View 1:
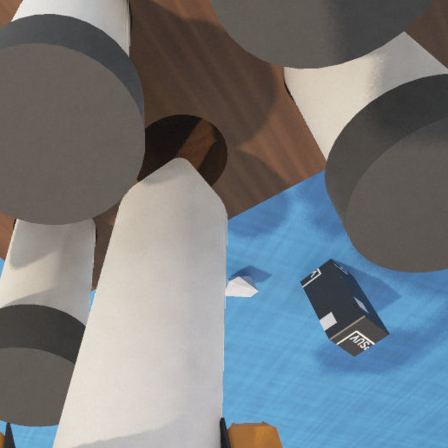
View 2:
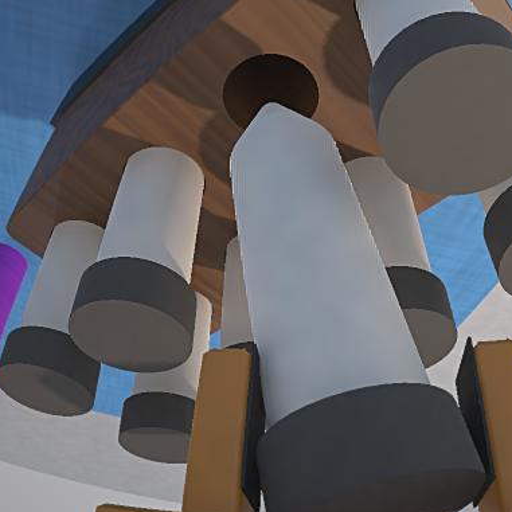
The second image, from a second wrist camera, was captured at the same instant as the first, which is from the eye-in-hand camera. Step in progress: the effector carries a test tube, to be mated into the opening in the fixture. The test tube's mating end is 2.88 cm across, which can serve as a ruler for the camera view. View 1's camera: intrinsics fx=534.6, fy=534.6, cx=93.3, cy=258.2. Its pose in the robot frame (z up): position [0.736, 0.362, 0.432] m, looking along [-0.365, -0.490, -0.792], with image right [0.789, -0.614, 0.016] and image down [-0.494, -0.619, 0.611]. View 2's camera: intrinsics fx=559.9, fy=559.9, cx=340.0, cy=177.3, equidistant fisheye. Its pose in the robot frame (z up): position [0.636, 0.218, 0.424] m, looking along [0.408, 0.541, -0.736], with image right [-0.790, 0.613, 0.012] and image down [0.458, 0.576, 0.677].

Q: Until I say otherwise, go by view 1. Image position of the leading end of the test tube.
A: (179,168)

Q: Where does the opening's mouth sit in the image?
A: (178,159)

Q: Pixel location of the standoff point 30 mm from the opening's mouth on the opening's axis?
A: (185,216)

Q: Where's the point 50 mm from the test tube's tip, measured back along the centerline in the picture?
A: (162,283)

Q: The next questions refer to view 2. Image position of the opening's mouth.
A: (270,96)

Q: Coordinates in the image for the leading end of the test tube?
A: (271,113)

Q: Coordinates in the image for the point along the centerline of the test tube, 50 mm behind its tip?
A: (299,223)

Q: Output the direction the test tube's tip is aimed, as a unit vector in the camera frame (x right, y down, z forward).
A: [-0.23, -0.60, 0.77]

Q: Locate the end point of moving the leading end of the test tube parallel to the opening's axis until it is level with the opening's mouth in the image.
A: (272,100)

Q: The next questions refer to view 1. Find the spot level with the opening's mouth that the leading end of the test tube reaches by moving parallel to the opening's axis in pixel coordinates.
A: (178,155)

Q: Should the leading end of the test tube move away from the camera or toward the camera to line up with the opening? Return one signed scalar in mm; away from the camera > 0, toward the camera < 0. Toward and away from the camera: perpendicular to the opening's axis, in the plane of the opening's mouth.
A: 1.3

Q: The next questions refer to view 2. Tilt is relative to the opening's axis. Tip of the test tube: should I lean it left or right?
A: Right.

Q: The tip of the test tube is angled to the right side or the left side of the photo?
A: It is angled to the left side.
